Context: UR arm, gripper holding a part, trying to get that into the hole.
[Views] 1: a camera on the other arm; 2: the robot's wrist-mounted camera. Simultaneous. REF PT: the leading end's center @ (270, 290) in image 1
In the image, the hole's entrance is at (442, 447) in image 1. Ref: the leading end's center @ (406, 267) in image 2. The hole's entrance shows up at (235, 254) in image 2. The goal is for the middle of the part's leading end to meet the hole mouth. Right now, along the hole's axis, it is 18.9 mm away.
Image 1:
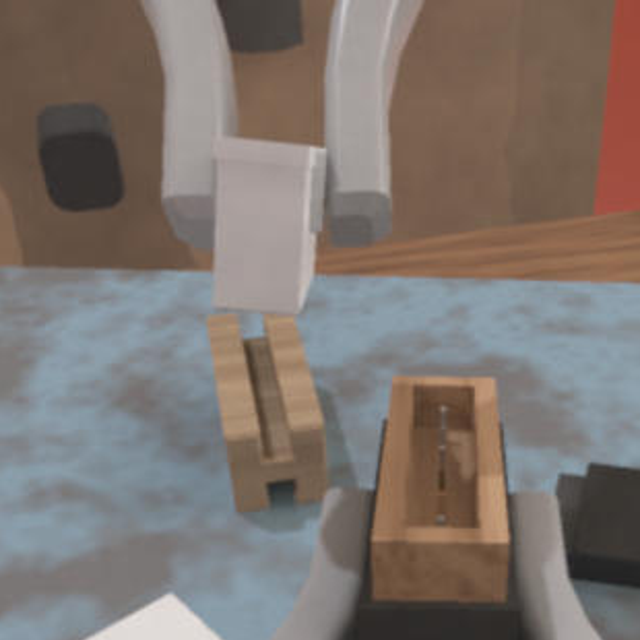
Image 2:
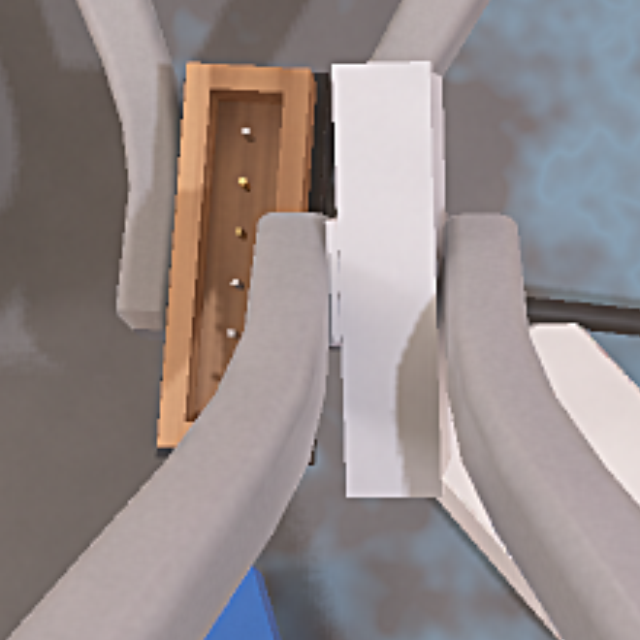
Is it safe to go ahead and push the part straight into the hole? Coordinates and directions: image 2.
No. Swing the part's rear end 5 deg right and 12 deg toward the top of the picture, pivoting on its leading end. Turn it 4 deg clockwise, as seen from its rear end. Shift the part 21 mm left and 4 mm toward the top of the picture. Then guide it straight in.
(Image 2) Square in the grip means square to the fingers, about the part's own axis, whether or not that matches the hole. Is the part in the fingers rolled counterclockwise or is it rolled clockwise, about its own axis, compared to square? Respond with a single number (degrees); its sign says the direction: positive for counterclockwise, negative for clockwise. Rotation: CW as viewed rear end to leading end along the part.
2
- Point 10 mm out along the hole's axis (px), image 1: (444, 373)
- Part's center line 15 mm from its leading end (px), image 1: (276, 158)
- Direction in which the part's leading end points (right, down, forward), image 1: [-0.10, 0.95, 0.29]
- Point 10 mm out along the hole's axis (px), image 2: (222, 243)
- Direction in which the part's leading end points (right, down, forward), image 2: [0.09, -0.08, 0.99]
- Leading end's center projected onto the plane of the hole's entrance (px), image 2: (410, 286)
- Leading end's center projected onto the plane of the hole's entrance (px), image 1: (279, 434)
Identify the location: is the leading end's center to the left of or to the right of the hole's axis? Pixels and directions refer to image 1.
Left
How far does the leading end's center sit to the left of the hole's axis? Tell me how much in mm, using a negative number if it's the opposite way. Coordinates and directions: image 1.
20
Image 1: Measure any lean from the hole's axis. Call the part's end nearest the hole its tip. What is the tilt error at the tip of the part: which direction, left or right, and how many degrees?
Left, 5°
